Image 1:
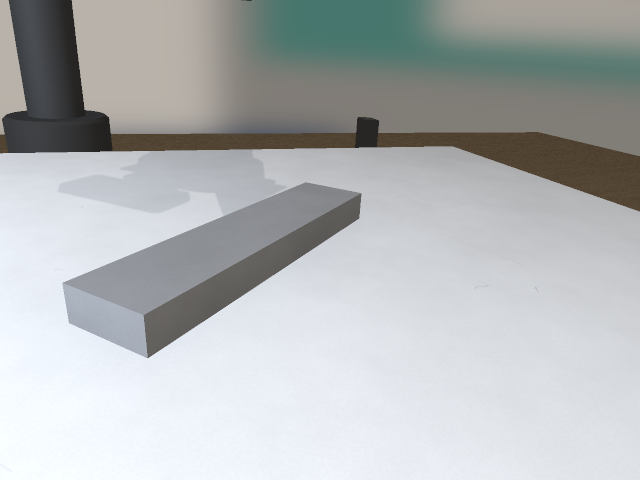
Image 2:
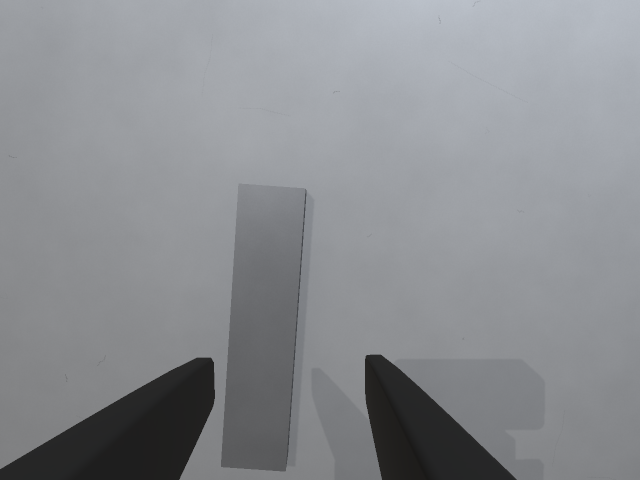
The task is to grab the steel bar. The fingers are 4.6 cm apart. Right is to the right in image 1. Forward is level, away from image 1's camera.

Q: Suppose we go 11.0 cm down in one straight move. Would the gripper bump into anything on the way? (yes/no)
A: yes
